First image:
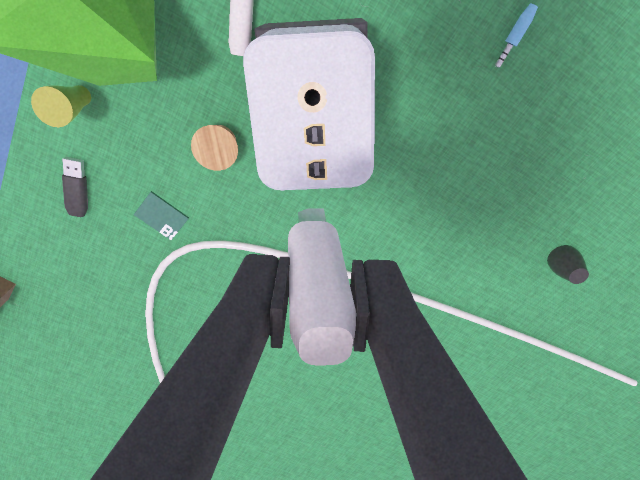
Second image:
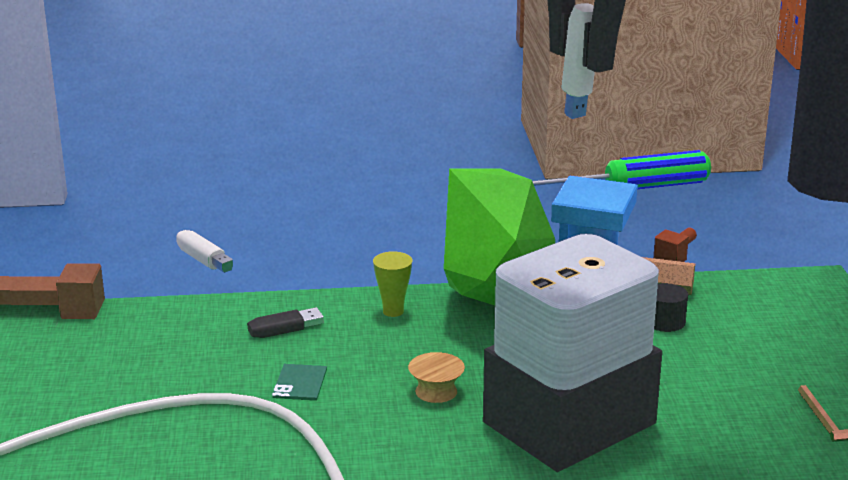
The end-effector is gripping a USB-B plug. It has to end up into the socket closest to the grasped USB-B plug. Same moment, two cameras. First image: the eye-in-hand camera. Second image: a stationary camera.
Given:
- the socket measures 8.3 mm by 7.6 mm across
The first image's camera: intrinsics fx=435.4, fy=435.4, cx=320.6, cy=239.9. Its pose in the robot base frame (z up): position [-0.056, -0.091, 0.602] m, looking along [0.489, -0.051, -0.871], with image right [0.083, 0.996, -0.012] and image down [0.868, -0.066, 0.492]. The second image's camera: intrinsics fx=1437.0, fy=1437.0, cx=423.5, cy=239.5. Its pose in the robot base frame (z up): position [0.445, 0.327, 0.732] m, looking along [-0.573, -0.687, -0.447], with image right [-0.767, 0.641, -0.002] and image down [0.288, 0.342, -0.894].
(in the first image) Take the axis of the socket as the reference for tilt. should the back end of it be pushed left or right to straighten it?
left
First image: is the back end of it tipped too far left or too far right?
right
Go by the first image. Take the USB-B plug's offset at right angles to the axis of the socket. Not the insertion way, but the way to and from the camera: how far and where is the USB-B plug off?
1.3 mm too far from the camera
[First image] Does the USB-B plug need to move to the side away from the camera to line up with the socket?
No
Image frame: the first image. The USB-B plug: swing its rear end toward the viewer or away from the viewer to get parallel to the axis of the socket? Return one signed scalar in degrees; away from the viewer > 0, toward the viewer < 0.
1
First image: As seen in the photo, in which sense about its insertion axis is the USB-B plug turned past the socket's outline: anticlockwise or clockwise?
clockwise
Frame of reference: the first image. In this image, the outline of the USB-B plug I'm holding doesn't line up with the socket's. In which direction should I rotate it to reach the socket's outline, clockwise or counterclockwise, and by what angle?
Counterclockwise, 6°.
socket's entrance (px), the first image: [314, 135]
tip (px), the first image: [310, 220]
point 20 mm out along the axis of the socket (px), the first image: [313, 148]
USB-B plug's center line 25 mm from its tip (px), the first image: [316, 267]
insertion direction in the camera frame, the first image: [0.01, -0.49, 0.87]
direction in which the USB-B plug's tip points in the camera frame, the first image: [-0.08, -0.49, 0.87]
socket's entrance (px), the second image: [567, 272]
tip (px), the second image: [573, 114]
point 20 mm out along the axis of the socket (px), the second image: [569, 235]
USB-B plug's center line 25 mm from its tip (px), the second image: [579, 64]
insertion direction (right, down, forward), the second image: [0.00, 0.89, 0.45]
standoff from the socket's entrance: 82.5 mm
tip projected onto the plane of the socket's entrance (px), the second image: [566, 274]
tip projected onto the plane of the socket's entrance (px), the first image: [316, 138]
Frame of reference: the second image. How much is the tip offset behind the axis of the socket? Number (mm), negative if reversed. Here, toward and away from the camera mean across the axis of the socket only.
-1.6
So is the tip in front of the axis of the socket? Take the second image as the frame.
yes
